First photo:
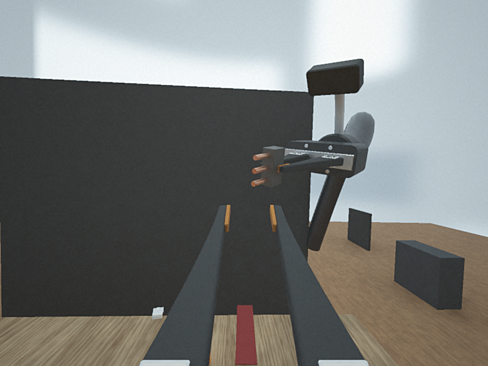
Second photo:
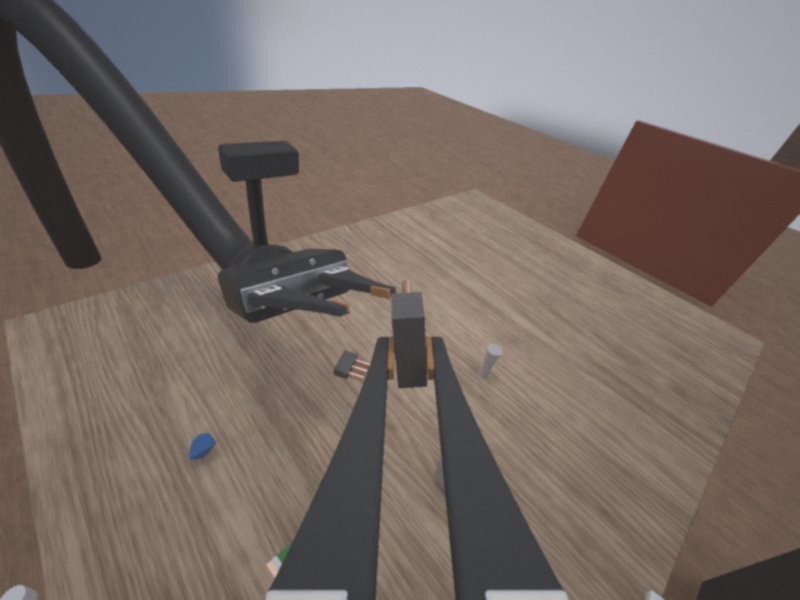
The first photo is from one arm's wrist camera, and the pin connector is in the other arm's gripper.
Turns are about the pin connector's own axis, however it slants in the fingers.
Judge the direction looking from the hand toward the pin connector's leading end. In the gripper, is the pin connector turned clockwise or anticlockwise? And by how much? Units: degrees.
anticlockwise, 3.6°

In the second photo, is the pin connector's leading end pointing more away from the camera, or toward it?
away

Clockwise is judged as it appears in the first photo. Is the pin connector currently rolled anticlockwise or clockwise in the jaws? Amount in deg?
clockwise, 3.6°

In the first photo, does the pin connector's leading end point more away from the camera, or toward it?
toward
